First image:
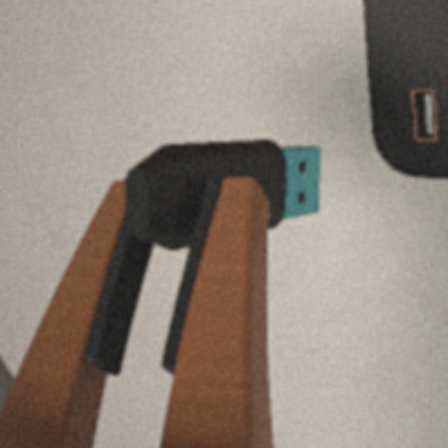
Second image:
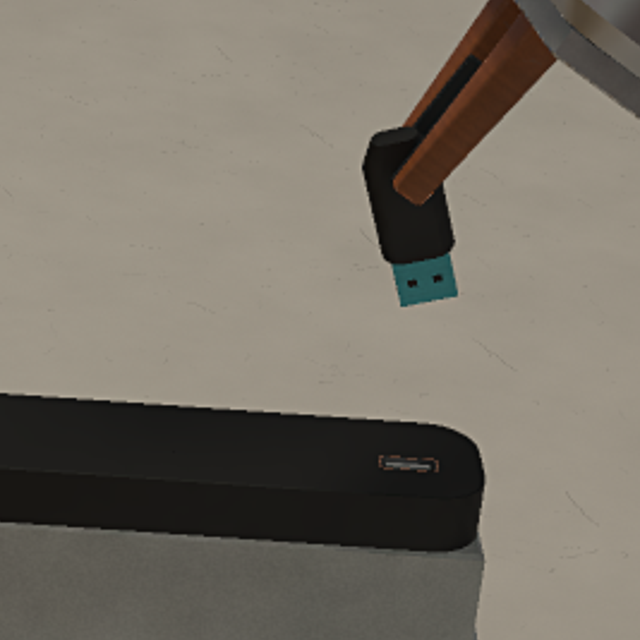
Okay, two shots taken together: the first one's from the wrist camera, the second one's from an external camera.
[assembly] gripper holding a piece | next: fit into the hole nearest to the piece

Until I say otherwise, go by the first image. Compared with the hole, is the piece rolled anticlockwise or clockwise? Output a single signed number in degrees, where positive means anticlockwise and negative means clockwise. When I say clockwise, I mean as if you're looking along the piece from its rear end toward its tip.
0

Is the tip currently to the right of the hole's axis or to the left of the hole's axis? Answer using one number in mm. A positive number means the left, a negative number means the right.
9

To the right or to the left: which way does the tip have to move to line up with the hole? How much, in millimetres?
9 mm right

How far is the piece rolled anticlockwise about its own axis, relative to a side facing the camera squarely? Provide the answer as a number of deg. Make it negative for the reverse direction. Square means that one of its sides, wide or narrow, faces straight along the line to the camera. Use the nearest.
-11

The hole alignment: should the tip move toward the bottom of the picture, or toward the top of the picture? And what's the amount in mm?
2 mm down

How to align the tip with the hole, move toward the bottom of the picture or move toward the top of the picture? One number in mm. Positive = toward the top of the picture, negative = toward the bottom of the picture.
-2

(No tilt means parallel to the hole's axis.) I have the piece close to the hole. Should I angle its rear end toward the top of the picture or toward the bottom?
Bottom

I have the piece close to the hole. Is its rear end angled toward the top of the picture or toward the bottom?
Top

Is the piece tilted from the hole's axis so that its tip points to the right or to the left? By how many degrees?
11° right

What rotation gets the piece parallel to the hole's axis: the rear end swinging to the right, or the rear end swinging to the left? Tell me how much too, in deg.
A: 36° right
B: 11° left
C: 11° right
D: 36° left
C

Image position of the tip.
(311,178)

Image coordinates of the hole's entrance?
(424,115)

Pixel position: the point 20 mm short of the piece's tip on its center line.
(236,188)

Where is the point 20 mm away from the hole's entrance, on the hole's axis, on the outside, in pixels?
(398,143)

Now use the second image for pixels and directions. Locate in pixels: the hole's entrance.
(408,463)

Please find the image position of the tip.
(428,296)

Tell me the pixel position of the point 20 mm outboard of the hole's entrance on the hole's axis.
(419,382)

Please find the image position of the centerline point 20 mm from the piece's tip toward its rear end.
(411,218)

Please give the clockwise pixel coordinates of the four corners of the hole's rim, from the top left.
(379,456), (435,460), (437,471), (381,467)

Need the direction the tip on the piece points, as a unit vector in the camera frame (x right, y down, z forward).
[0.25, 0.77, 0.59]

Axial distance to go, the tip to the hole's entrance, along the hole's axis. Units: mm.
45 mm

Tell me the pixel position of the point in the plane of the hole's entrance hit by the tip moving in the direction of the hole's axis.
(403,483)

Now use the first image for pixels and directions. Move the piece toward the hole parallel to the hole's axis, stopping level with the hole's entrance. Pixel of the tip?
(389,106)
